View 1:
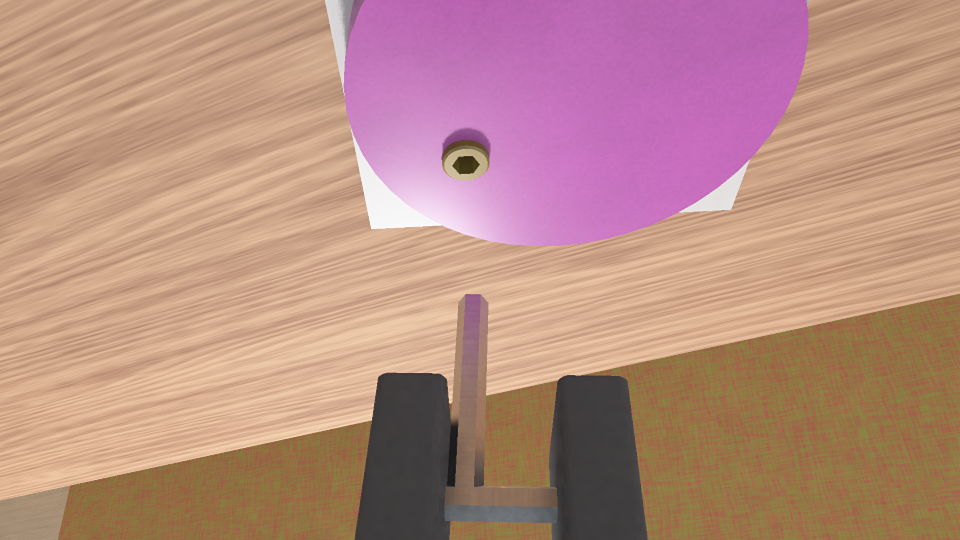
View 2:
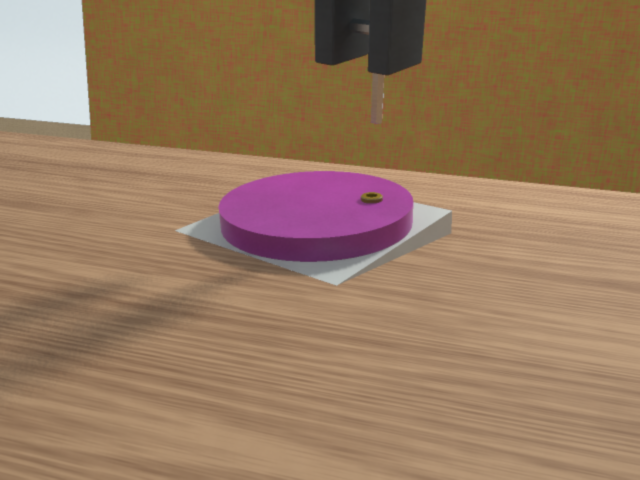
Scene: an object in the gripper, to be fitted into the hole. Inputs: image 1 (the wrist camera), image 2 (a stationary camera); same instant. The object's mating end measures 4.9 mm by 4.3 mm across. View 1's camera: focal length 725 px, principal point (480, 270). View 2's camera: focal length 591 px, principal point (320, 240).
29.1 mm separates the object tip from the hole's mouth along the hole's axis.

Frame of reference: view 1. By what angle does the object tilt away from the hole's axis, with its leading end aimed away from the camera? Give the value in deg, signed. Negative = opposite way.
4
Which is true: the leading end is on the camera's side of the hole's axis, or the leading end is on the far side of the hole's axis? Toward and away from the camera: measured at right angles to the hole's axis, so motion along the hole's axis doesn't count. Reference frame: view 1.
Far side
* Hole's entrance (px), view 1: (466, 165)
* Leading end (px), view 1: (473, 301)
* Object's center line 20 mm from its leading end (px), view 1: (468, 407)
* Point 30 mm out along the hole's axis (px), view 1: (474, 295)
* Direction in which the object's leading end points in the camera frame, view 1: [0.03, -0.74, 0.67]
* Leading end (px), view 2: (376, 122)
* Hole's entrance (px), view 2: (371, 195)
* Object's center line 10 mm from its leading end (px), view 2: (377, 96)
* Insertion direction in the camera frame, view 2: [0.03, 0.92, 0.40]
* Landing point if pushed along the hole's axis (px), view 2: (375, 193)
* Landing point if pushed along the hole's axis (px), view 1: (465, 175)
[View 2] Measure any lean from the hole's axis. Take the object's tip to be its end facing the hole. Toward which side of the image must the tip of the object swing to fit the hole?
Right
